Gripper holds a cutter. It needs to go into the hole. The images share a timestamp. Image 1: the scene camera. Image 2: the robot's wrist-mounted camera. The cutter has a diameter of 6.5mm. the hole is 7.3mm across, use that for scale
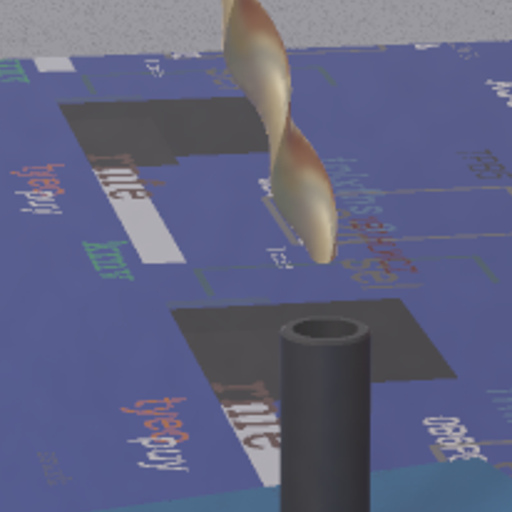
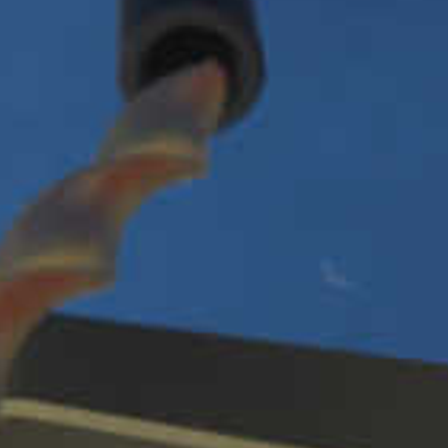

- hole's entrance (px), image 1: (325, 328)
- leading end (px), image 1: (322, 251)
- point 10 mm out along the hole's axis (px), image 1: (326, 239)
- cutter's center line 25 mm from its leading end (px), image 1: (251, 45)
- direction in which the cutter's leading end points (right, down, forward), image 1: [0.30, 0.83, 0.47]
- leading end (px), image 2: (199, 105)
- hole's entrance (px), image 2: (190, 74)
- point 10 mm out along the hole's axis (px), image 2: (195, 132)
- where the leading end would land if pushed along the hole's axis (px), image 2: (194, 58)
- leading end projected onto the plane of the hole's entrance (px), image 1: (322, 325)
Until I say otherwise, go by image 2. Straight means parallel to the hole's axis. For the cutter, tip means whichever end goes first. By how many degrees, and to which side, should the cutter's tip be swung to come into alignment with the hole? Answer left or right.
20 degrees, left
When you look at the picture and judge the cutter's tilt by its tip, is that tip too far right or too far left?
The tip is too far right.
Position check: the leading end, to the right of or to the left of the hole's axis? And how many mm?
right, 0.4 mm
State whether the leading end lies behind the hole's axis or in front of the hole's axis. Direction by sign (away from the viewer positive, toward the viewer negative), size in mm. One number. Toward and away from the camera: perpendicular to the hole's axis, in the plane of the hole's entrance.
-1.2
